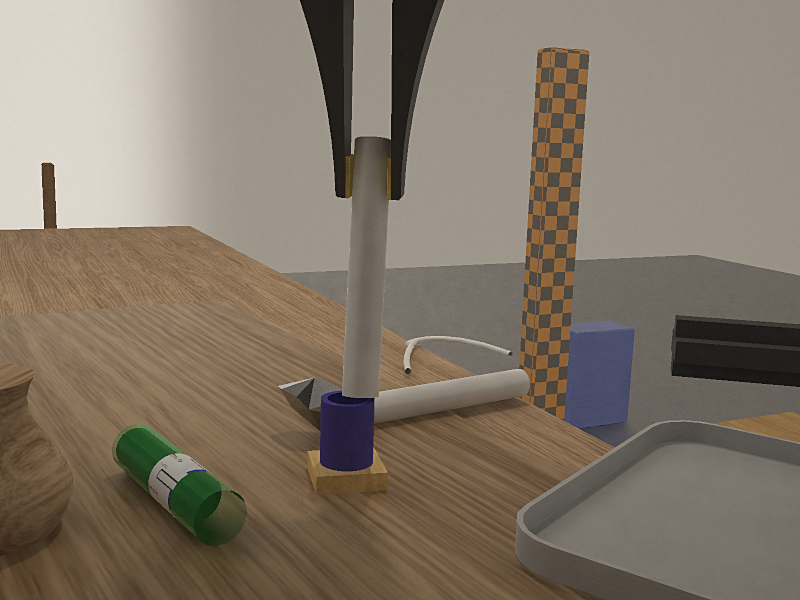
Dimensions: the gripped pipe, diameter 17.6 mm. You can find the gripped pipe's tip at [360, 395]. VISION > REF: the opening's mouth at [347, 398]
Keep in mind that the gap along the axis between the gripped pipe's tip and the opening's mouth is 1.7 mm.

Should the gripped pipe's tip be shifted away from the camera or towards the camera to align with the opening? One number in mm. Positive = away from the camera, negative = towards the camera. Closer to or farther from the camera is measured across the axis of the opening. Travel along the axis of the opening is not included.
1

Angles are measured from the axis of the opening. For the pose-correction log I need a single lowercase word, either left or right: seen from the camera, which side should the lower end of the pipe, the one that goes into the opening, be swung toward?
right

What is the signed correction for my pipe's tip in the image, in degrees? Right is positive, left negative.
2°

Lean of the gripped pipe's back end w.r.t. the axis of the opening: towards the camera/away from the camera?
away

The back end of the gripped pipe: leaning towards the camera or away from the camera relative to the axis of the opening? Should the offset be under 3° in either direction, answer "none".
away

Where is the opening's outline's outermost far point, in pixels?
[348, 392]

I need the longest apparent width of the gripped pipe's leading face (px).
37 px

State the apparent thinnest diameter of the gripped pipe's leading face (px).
5 px

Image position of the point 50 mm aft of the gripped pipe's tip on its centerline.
[365, 290]

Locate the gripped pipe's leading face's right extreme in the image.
[378, 396]

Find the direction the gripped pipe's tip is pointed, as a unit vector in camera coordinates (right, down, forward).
[-0.05, 1.00, 0.02]

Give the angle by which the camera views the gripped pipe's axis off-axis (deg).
83°

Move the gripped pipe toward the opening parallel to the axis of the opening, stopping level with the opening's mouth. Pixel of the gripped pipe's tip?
[360, 398]

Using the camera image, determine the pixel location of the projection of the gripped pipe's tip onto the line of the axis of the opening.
[347, 394]

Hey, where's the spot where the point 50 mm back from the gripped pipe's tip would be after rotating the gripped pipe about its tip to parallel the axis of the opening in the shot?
[362, 292]
